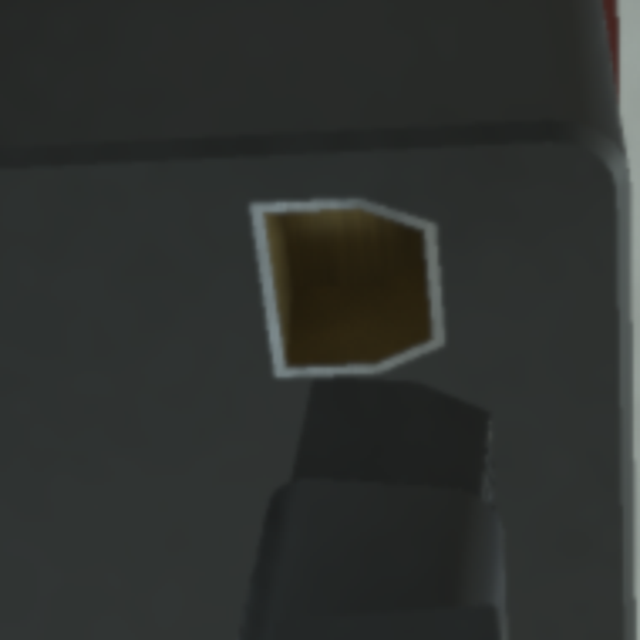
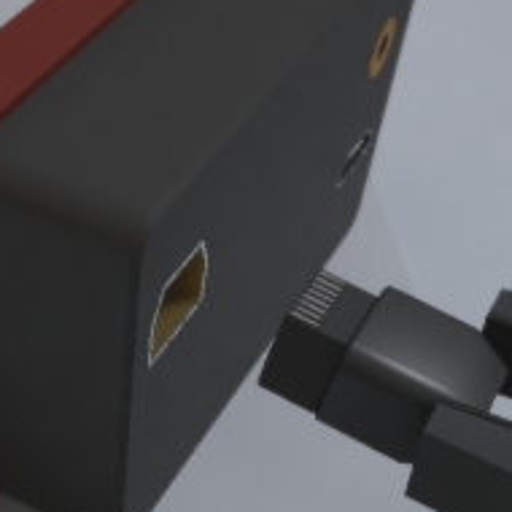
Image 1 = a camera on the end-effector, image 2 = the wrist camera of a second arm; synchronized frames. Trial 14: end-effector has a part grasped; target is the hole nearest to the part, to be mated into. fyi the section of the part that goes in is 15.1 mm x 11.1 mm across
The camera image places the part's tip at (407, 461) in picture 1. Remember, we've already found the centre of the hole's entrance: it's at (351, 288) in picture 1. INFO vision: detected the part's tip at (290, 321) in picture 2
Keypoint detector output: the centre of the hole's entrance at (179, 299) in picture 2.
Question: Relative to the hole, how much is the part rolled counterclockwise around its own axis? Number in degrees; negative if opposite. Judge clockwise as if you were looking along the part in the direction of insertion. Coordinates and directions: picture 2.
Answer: -1

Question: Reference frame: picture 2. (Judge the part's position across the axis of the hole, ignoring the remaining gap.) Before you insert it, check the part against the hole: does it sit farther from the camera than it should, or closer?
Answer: Closer

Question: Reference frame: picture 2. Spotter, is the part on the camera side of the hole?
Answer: Yes

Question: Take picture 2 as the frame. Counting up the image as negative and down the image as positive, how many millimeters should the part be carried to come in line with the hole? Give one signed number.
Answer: +2.9 mm

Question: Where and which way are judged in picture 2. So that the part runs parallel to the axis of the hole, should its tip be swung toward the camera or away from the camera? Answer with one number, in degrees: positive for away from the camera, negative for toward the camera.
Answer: 5
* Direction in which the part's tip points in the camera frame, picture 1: [0.14, -0.50, 0.85]
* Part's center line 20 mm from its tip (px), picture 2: (428, 391)
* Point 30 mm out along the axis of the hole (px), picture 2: (380, 382)
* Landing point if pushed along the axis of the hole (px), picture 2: (181, 277)
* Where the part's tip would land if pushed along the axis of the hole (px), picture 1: (408, 284)
